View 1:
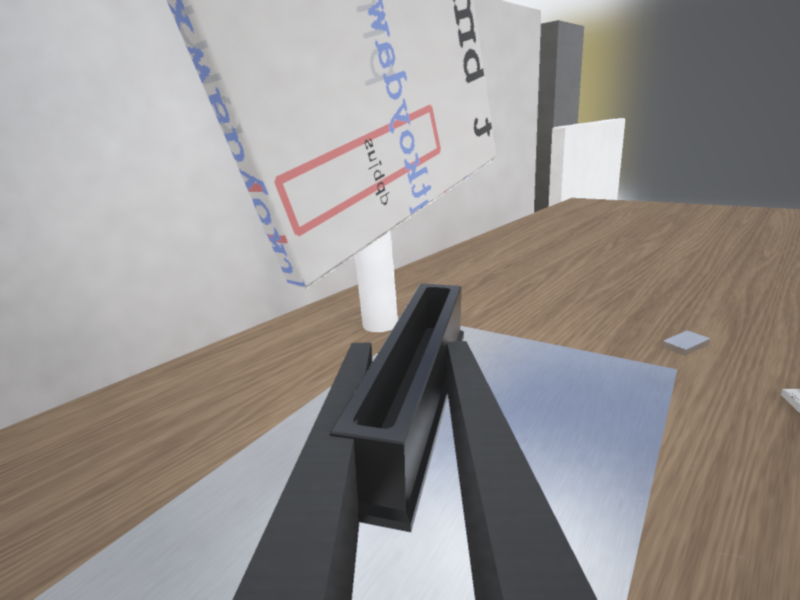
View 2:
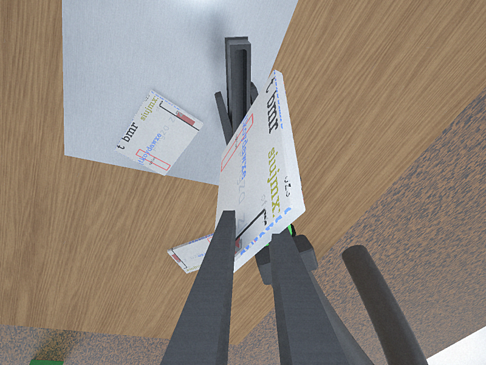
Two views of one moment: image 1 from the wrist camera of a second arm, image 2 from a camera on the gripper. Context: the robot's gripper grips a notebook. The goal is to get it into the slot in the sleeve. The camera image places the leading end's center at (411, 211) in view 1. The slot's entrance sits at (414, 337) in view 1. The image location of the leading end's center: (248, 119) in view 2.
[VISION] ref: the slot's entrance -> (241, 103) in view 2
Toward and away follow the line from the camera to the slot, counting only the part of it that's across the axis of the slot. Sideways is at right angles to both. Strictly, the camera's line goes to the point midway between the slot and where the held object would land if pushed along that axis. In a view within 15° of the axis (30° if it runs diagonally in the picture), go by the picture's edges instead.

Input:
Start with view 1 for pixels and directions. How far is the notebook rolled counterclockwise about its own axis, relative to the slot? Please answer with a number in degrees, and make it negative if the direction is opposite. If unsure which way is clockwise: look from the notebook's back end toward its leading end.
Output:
-26

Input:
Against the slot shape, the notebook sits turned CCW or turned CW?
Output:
CW

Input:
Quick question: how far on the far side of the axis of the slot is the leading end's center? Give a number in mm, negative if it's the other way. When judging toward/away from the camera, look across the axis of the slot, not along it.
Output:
3.0

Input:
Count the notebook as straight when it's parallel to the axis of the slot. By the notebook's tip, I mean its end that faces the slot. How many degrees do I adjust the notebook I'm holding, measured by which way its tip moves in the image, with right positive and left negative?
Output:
-13°

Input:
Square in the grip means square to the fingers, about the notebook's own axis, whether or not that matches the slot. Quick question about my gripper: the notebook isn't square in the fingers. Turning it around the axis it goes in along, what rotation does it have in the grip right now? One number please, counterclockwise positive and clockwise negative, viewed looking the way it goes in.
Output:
-29°

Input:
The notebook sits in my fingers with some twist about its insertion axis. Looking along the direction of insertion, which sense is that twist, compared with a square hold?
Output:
Clockwise

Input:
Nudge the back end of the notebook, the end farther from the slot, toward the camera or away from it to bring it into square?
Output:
Away from it

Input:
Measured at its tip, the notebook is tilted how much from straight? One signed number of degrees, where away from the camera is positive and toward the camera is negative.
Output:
+8°
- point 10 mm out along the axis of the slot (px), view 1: (414, 307)
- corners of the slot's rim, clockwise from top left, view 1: (426, 286), (451, 288), (392, 430), (350, 423)
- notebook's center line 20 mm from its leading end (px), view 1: (393, 140)
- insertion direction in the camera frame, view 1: [0.02, 0.92, 0.38]
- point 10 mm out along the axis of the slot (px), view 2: (243, 108)
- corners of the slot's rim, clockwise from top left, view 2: (234, 49), (246, 49), (246, 146), (236, 147)
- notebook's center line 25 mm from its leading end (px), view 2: (248, 139)
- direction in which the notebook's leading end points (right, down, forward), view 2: [0.01, -0.74, 0.67]
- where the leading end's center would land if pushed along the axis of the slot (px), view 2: (239, 100)
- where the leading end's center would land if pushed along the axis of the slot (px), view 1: (412, 333)
